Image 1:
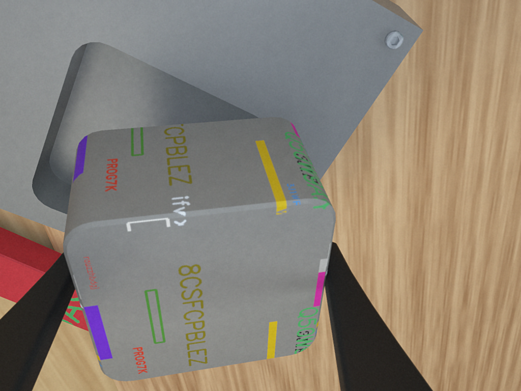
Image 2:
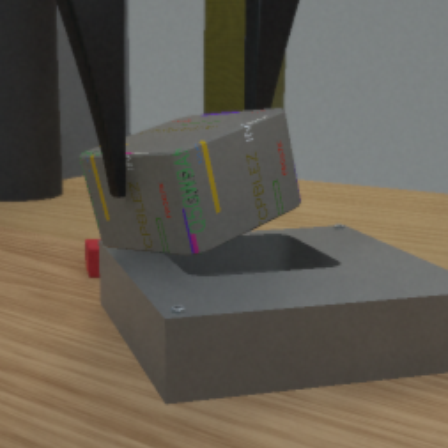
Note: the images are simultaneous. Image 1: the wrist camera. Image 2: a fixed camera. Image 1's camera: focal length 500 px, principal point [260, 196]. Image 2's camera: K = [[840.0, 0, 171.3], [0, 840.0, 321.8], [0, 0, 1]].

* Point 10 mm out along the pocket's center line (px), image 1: [140, 182]
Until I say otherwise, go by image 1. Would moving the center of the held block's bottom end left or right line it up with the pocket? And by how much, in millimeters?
Left, 17.0 mm
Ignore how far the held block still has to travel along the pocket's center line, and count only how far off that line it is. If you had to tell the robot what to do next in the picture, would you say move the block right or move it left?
I'd say move it left.
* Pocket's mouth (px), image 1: [147, 164]
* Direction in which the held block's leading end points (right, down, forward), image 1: [-0.20, -0.63, 0.75]
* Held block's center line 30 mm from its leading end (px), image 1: [207, 286]
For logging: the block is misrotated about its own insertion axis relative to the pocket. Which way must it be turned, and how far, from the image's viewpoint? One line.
clockwise 27 degrees
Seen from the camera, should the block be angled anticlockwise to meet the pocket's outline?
No
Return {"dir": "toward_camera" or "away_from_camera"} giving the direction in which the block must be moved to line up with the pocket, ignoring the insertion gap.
{"dir": "toward_camera"}
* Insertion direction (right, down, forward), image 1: [0.00, -0.55, 0.84]
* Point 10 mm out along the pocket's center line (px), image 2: [243, 227]
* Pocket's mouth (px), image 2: [243, 252]
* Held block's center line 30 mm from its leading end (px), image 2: [183, 145]
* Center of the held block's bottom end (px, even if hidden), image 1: [195, 207]
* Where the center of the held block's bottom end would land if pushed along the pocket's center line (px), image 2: [200, 256]
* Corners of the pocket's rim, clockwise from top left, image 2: [150, 241], [285, 232], [348, 266], [190, 277]
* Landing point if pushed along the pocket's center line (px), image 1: [199, 185]
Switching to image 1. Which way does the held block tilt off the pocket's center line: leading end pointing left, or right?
Left
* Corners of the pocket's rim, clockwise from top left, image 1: [80, 31], [279, 127], [197, 264], [26, 198]
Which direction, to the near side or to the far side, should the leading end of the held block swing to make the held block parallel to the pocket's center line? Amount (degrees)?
Far side, 3°
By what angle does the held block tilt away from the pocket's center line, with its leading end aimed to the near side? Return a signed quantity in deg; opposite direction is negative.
3
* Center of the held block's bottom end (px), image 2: [200, 225]
